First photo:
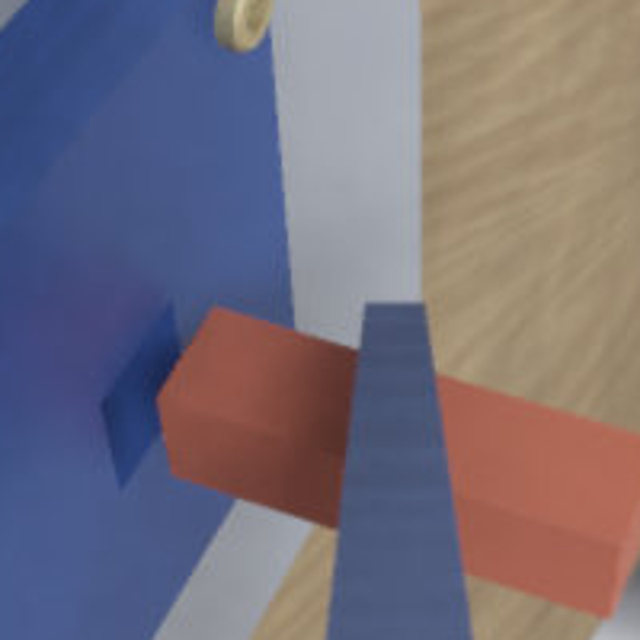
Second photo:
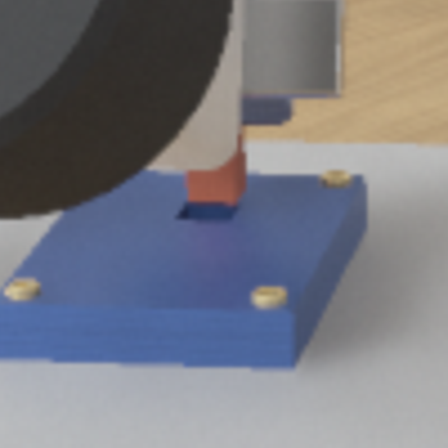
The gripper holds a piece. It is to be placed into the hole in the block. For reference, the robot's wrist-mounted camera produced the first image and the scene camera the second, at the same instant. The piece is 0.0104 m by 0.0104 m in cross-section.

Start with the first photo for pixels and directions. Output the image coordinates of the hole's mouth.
(145, 397)
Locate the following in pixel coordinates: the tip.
(190, 390)
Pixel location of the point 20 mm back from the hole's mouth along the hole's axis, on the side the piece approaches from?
(368, 475)
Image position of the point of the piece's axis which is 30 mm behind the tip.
(533, 499)
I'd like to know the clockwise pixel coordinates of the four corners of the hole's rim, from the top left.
(172, 299), (187, 390), (120, 493), (99, 404)
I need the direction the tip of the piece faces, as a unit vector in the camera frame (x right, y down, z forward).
[-0.92, -0.27, 0.30]
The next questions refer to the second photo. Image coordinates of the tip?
(217, 196)
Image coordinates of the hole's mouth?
(208, 211)
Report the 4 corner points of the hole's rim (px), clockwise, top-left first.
(186, 201), (241, 203), (229, 221), (174, 220)
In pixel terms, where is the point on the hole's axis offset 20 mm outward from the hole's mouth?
(203, 119)
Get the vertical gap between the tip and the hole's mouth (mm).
2.4 mm
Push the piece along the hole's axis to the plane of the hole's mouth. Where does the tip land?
(217, 207)
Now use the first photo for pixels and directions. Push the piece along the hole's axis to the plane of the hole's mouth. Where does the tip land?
(165, 381)
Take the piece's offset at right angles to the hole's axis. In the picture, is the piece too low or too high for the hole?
It's too high in the picture.
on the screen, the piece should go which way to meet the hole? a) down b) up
a
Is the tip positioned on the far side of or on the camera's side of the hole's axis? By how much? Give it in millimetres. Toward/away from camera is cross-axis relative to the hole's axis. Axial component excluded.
far side, 2.9 mm
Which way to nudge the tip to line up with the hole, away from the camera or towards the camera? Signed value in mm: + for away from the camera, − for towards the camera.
-2.9
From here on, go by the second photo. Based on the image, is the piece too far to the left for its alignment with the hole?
No
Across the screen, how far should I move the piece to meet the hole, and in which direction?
2.1 mm to the left
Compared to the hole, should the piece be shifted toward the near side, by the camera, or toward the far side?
Toward the near side, 2.6 mm.
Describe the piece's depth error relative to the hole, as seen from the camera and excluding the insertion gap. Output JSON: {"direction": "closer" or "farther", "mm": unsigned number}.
{"direction": "farther", "mm": 2.6}
